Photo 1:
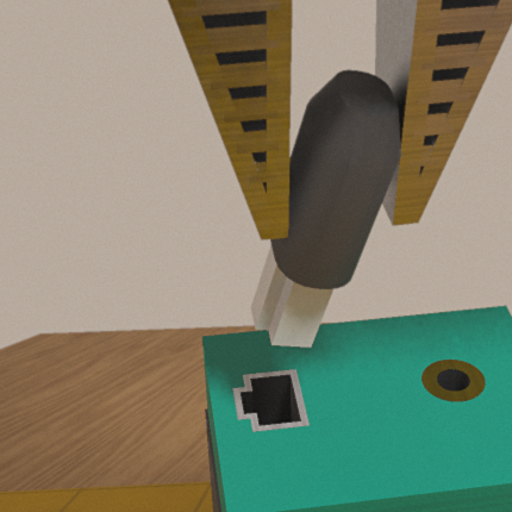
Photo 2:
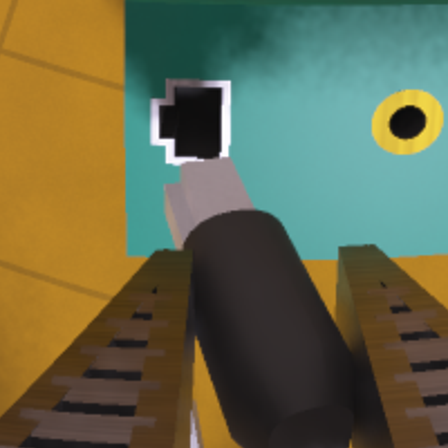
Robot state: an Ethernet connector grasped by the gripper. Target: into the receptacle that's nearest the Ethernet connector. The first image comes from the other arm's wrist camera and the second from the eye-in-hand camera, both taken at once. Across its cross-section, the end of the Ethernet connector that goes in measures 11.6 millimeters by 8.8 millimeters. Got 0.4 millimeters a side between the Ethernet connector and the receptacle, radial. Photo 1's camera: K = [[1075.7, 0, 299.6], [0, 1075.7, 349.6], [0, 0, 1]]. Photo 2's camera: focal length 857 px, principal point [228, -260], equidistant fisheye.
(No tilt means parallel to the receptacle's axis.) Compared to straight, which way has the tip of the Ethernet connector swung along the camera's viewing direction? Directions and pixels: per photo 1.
Away from the camera
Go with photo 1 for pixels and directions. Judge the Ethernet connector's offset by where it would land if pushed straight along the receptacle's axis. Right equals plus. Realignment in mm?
-1.9 mm
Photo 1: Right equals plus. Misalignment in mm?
1.9 mm
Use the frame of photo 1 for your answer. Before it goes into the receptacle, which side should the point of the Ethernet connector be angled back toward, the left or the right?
It should be angled back toward the right.
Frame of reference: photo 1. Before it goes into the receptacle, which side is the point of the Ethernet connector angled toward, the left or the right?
It's angled toward the left.
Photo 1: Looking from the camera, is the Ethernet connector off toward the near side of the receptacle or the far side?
Near side
